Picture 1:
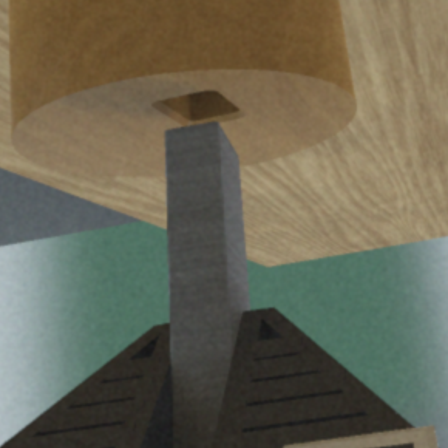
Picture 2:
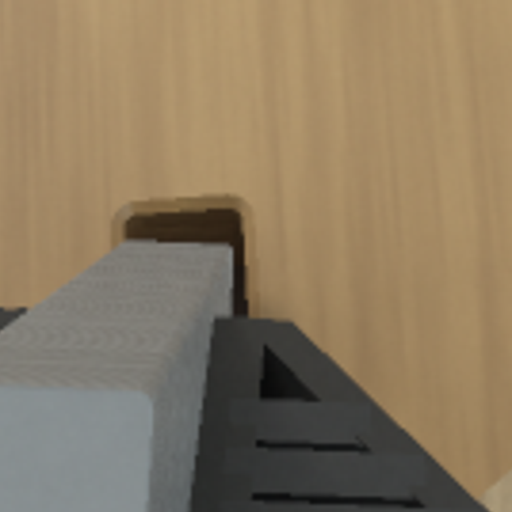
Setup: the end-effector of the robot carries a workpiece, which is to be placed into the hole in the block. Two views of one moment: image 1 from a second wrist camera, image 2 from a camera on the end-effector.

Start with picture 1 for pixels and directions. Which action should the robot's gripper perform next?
Tilt the workpiece's rear end 2° to the right and 10° away from the viewer, pivoting on its tip. Twist it 7° anticlockwise, as seen from its rear end. Shift the workpiece 3.3 mm away from the viewer. Then slide it straight in.
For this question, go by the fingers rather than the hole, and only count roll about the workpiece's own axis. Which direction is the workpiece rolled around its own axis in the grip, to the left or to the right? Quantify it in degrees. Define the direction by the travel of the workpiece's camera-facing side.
0°
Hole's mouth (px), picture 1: [200, 110]
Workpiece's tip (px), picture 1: [203, 144]
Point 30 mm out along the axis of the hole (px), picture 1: [217, 275]
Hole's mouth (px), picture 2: [186, 307]
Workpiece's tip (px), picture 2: [171, 340]
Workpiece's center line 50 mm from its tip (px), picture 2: [111, 441]
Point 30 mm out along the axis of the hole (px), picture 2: [164, 274]
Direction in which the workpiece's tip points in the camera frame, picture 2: [-0.03, 0.17, 0.99]
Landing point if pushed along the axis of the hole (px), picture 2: [176, 346]
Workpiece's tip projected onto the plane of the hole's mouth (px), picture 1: [199, 104]
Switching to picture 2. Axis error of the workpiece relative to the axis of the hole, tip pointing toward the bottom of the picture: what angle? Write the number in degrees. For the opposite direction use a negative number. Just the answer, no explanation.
-10
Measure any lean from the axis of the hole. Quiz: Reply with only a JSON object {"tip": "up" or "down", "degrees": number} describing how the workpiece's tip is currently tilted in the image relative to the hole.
{"tip": "up", "degrees": 10}
